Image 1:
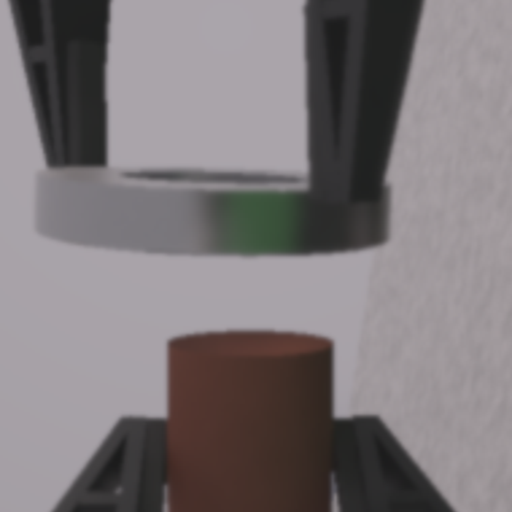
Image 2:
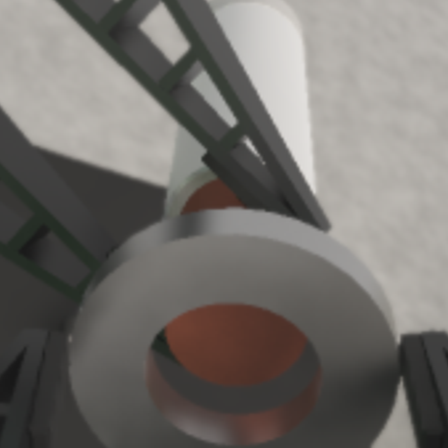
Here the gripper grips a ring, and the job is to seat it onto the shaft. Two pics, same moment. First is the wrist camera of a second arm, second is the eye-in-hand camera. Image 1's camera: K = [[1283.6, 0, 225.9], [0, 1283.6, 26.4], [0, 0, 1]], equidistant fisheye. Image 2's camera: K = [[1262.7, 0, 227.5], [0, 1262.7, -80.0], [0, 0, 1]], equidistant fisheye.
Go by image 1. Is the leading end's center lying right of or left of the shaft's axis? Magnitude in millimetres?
left, 4 mm

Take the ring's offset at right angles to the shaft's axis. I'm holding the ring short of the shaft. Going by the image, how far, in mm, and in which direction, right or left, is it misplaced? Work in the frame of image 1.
4 mm, left

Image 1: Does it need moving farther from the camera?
Yes.

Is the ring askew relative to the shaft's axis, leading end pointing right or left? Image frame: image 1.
left

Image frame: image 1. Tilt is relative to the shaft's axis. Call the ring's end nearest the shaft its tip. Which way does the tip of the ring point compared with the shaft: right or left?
Left

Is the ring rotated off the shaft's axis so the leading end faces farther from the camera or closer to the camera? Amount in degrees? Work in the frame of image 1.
farther, 2 degrees
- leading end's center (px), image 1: (211, 235)
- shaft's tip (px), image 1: (250, 342)
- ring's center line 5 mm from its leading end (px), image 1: (213, 190)
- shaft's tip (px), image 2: (236, 329)
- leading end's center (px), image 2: (236, 347)
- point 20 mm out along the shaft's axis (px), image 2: (233, 417)
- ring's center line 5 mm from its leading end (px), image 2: (233, 369)
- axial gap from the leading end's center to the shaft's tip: 13 mm
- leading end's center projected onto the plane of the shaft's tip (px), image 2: (238, 293)
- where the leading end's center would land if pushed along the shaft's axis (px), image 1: (211, 347)
